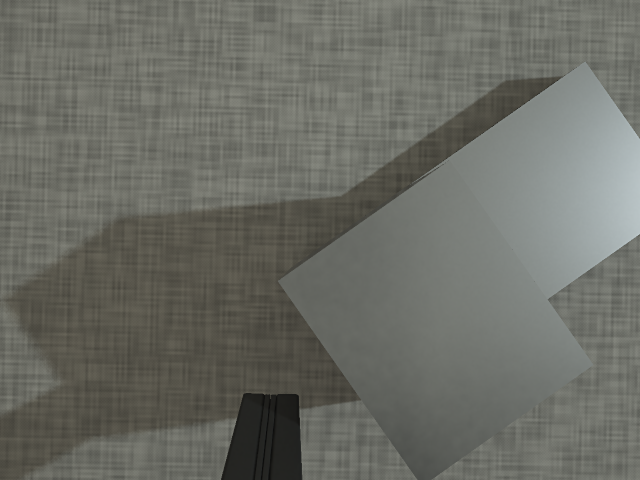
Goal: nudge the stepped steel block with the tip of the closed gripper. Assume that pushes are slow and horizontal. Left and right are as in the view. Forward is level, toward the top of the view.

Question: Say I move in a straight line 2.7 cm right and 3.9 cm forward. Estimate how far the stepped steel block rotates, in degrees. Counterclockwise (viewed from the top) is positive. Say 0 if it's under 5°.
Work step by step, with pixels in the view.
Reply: The push goes from (271, 410) to (385, 248).
In the view, it goes mostly up.
The center of mass is at (445, 274). Projected to the push's height, it's at (459, 277).
The push's line passes left of the center of mass.
Pushing up, left of the center of mass, turns it clockwise.
Answer: -21
